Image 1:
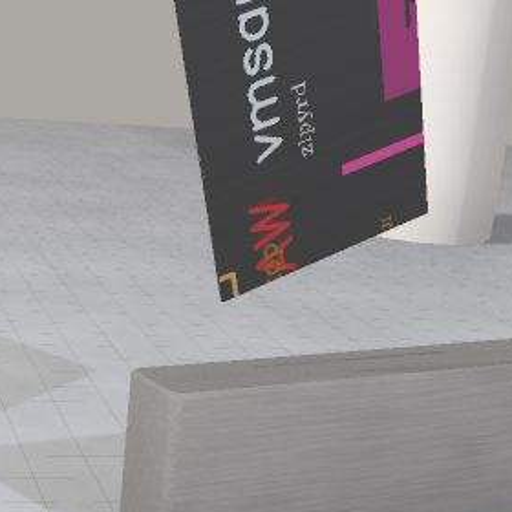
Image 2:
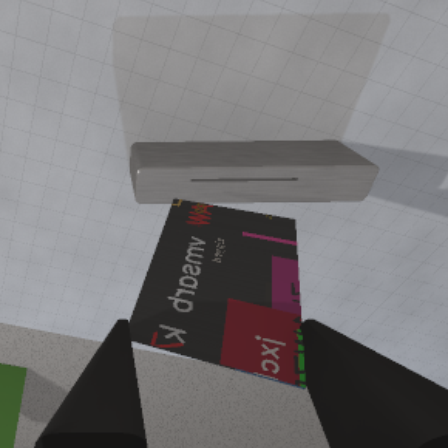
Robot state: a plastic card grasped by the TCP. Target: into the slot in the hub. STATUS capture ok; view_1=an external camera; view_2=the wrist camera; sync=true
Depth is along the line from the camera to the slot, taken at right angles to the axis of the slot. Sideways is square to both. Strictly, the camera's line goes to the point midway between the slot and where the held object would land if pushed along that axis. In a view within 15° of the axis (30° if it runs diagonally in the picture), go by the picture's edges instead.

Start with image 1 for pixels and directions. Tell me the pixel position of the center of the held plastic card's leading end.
(327, 256)
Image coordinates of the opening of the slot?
(351, 359)
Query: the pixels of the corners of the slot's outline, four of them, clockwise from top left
(253, 366), (437, 351), (441, 352), (257, 368)
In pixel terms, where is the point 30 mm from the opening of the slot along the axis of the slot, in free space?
(369, 228)
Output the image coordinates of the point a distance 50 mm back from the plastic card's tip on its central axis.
(303, 27)
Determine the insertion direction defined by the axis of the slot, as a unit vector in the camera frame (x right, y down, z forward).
[-0.07, 0.94, 0.33]
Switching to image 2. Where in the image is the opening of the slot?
(244, 179)
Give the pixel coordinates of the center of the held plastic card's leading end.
(232, 208)
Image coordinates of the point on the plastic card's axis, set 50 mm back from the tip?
(220, 282)
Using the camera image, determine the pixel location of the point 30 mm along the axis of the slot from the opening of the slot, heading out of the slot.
(266, 207)
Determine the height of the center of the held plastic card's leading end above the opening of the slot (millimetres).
24.8 mm
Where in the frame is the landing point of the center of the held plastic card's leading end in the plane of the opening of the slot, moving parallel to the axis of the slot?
(217, 185)
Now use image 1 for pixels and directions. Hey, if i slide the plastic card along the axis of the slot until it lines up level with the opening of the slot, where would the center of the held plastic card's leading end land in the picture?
(313, 367)
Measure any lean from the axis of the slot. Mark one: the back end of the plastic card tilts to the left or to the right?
left
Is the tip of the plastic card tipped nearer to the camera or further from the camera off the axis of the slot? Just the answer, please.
further
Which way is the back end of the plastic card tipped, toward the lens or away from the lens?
Toward the lens
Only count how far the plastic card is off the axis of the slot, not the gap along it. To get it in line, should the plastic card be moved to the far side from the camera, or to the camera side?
To the far side from the camera, 10.7 mm.
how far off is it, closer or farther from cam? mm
closer, 10.7 mm
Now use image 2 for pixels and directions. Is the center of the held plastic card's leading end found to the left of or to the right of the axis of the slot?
left
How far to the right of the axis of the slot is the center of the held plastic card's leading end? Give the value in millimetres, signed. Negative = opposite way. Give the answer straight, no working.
-12.0
